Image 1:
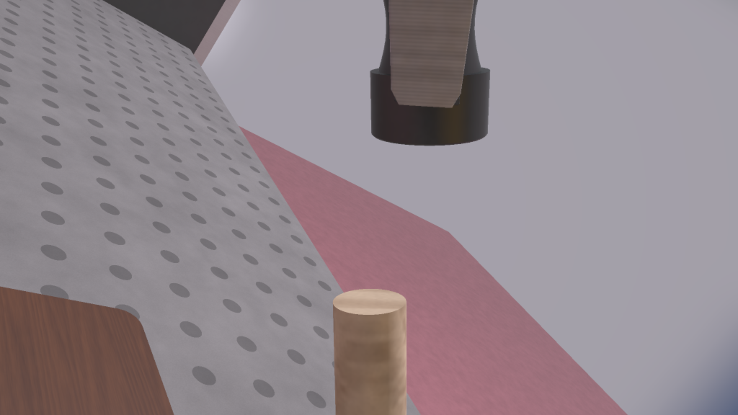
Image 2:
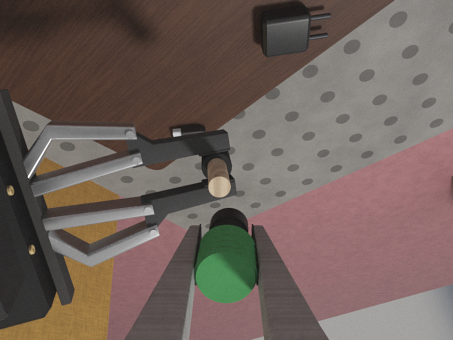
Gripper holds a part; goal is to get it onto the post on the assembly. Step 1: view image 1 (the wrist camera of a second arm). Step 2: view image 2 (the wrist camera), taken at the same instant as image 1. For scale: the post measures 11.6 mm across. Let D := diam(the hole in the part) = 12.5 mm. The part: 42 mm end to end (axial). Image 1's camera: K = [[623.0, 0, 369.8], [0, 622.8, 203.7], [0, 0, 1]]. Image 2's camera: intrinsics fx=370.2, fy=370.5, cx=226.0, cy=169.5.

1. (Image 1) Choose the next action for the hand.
Tilt the part's back end 6° farther from the camera, pivoting on its leading end. Move the part 9.3 mm left and 2.1 mm closer to the camera. Then slide it straight on.
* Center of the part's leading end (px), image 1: [428, 133]
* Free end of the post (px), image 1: [369, 301]
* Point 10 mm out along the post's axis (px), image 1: [368, 239]
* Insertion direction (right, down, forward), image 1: [0.01, 0.98, 0.20]
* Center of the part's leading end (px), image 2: [229, 224]
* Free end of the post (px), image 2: [219, 187]
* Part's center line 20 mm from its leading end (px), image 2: [227, 247]
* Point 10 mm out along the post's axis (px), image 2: [220, 194]
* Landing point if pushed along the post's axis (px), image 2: [225, 202]
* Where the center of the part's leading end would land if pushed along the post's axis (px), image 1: [427, 296]
